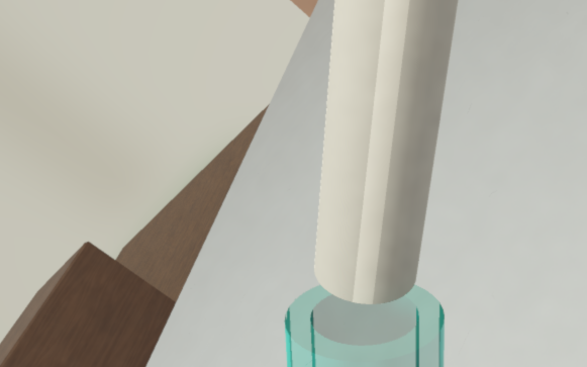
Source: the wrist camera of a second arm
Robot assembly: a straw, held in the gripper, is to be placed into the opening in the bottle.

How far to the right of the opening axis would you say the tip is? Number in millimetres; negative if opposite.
+0.1
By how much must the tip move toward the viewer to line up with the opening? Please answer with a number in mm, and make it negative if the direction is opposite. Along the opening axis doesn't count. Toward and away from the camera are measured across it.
-0.2
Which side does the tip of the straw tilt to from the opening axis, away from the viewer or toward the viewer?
Away
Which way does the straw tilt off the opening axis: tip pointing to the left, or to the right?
Left
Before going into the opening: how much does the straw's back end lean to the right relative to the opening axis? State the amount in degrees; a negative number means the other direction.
+6
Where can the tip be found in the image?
[365, 270]
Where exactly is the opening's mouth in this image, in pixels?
[364, 314]
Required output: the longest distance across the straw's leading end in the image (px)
103
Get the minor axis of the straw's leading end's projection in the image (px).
63
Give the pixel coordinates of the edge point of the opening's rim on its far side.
[364, 287]
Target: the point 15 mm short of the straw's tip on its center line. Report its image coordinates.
[384, 106]
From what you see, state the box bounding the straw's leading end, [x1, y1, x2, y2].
[314, 239, 416, 304]
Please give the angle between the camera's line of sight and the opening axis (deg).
59
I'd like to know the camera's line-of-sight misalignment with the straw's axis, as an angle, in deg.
53
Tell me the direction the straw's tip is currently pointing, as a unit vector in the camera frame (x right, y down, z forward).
[-0.10, 0.90, 0.43]
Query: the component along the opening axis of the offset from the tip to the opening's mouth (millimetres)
4.3
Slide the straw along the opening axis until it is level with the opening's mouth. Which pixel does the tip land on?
[366, 315]
